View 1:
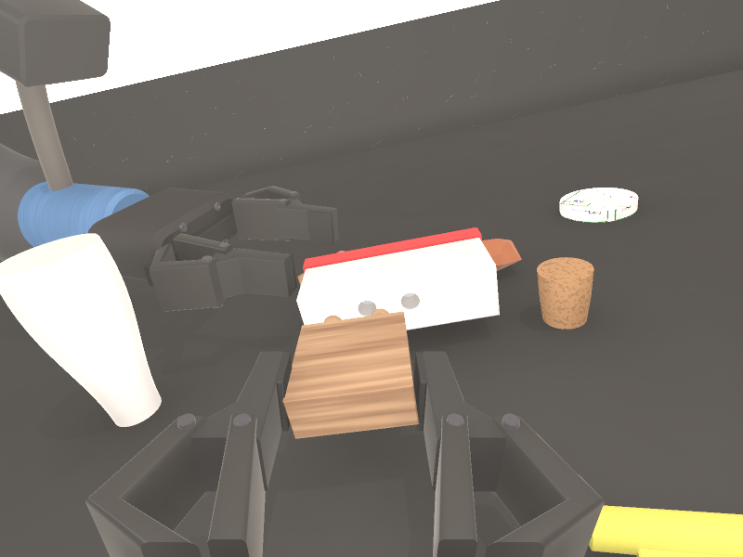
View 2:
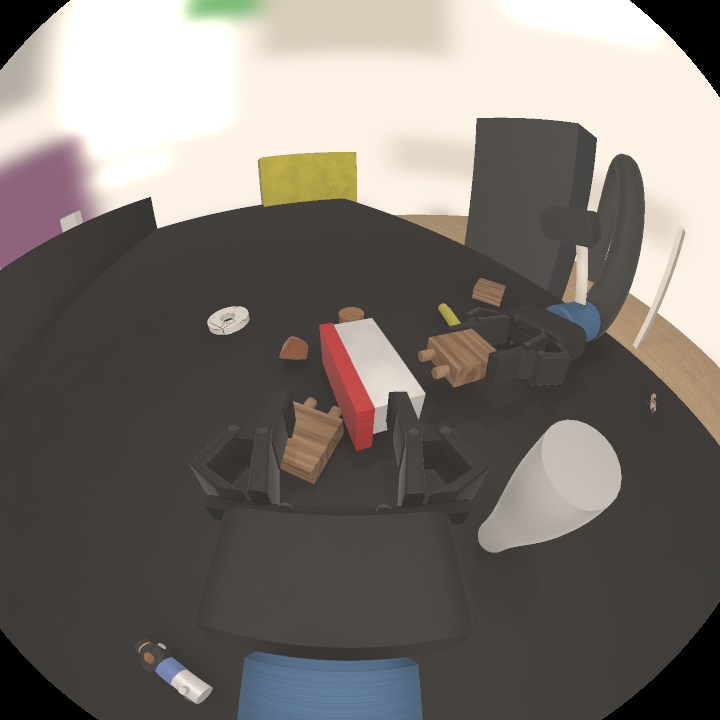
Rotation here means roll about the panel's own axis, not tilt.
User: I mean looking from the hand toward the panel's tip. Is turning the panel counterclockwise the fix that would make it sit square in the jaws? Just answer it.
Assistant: No
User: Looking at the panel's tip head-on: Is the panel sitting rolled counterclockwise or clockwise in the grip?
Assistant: Clockwise
